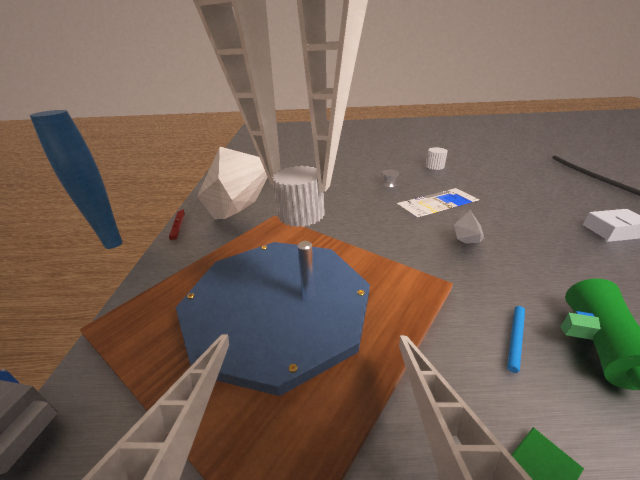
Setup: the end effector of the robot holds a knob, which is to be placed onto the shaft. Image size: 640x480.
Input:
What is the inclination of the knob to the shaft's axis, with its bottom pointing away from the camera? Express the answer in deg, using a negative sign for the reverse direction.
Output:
1
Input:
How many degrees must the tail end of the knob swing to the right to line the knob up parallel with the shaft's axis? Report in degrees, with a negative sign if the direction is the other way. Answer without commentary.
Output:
2
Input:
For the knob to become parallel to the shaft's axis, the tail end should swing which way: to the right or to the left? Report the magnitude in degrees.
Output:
Right, 2°
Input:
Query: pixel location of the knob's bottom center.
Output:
(301, 214)
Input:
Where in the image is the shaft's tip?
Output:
(304, 243)
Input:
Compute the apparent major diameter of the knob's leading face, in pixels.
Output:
42 px
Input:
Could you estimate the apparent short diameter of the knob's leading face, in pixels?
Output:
21 px
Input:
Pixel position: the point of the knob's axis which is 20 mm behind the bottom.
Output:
(297, 180)
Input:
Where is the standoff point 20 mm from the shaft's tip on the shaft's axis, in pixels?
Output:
(302, 213)
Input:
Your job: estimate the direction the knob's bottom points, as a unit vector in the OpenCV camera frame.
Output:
[0.06, 0.82, 0.57]
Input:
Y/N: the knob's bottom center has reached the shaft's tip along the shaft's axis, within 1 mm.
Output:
No
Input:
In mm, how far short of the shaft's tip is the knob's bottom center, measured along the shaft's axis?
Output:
18.9 mm
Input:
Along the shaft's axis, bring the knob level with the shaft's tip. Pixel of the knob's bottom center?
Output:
(303, 243)
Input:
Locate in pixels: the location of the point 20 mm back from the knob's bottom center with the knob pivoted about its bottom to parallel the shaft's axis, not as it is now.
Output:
(299, 180)
